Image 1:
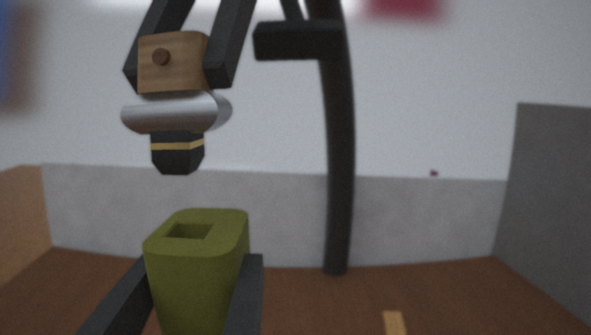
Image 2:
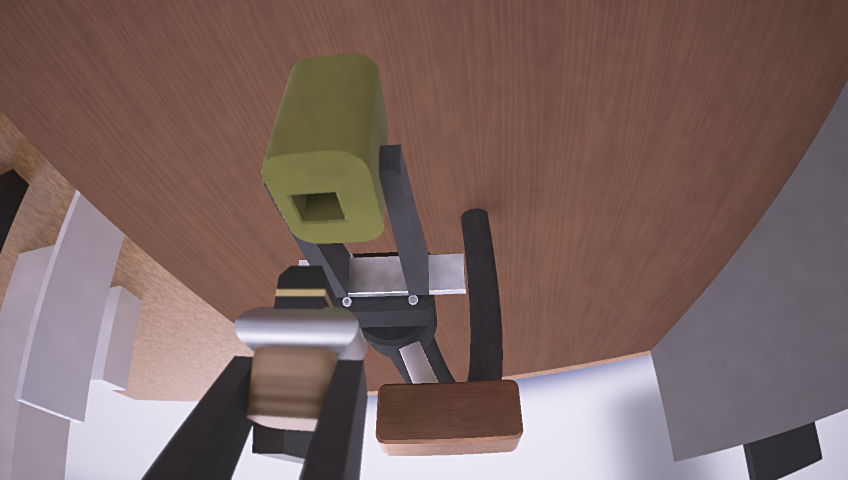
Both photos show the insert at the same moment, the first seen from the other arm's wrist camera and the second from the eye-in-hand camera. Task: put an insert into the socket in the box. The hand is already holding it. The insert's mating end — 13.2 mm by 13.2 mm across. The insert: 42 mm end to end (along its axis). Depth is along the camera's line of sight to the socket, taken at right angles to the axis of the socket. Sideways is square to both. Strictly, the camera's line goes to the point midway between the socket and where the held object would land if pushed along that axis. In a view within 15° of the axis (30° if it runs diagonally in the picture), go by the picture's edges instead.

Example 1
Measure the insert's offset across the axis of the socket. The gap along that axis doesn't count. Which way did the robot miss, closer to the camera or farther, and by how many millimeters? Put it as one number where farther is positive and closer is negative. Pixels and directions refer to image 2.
+2.4 mm

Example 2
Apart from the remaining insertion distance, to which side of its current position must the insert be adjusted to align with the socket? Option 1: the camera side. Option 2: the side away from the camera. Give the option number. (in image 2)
1
